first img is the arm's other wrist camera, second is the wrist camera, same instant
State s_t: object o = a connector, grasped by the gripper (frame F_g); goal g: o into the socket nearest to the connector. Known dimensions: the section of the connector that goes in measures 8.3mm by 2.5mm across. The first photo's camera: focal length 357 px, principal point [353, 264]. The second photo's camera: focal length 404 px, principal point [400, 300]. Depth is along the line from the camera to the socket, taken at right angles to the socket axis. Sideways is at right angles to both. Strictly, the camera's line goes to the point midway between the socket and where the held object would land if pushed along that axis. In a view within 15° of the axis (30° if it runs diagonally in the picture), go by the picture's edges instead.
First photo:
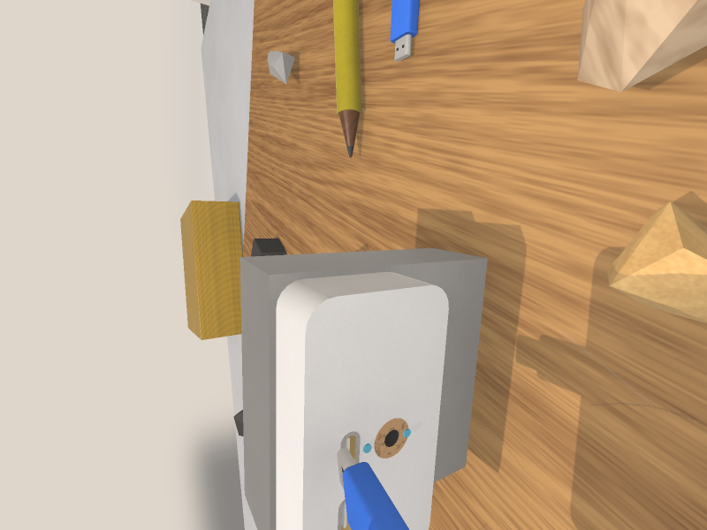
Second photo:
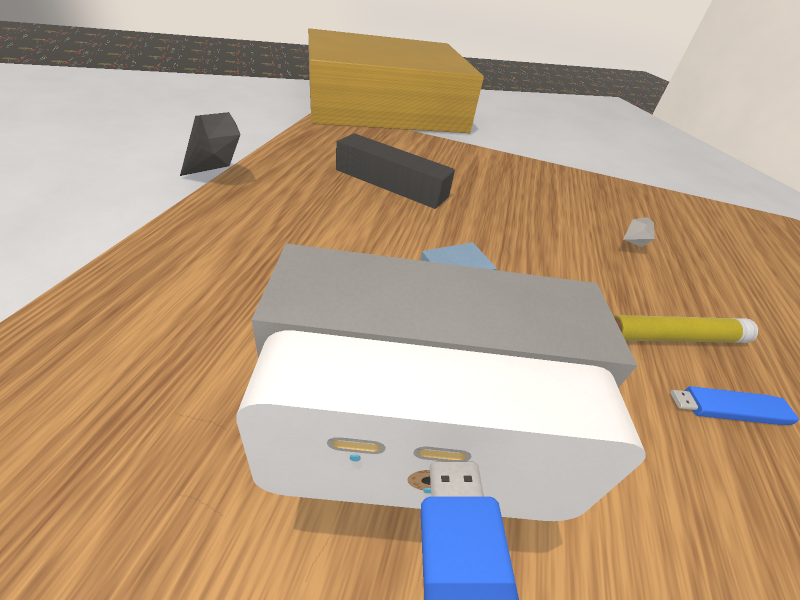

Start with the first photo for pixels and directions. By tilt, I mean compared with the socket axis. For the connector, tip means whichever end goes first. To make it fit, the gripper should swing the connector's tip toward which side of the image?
Left

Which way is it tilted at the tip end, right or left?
right

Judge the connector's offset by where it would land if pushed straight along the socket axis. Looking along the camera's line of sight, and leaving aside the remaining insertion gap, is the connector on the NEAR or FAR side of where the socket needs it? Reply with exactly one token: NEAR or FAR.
NEAR

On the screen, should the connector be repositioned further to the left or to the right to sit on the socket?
It should be repositioned further to the right.

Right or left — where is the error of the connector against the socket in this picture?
Left

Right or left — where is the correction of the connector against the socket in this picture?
Right

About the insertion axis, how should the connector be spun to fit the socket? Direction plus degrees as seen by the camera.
CW 7°

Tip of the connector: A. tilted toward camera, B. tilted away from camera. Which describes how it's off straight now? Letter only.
B
